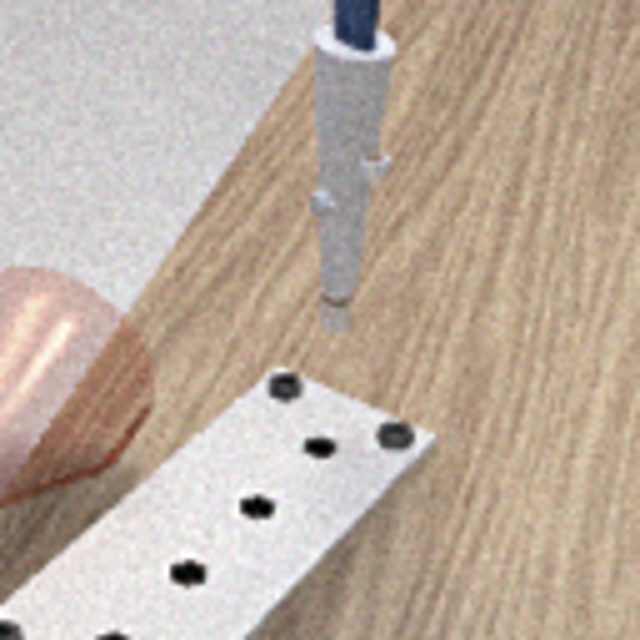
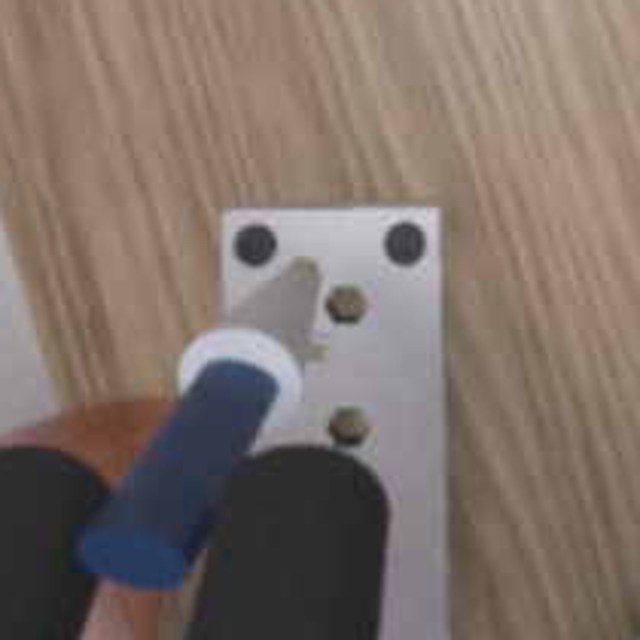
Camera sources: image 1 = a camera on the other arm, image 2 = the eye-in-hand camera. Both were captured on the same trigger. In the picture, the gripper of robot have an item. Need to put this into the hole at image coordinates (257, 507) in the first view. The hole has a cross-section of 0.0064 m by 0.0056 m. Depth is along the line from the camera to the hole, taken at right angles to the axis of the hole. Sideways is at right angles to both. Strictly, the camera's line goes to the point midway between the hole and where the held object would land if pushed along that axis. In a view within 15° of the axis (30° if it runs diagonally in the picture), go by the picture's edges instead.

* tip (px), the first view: (335, 324)
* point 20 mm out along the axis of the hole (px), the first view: (260, 409)
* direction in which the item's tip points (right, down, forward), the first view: [-0.05, 0.74, 0.67]
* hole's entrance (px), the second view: (348, 428)
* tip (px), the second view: (303, 273)
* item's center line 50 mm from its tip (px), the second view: (237, 383)
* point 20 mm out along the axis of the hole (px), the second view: (332, 477)
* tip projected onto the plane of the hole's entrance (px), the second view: (319, 246)
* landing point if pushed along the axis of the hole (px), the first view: (329, 412)

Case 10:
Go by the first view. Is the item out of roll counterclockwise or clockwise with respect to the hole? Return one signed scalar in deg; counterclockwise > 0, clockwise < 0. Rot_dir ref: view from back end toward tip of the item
-15.0

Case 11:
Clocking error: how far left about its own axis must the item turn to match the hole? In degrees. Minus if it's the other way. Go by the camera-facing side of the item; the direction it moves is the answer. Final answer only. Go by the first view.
-15.0

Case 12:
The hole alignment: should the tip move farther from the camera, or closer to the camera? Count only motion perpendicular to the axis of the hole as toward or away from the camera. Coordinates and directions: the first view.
closer

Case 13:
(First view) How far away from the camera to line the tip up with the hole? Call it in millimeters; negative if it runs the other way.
-25.1

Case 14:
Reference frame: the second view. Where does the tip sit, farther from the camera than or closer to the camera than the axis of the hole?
closer

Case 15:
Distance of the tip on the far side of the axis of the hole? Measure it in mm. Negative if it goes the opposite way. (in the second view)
-23.4
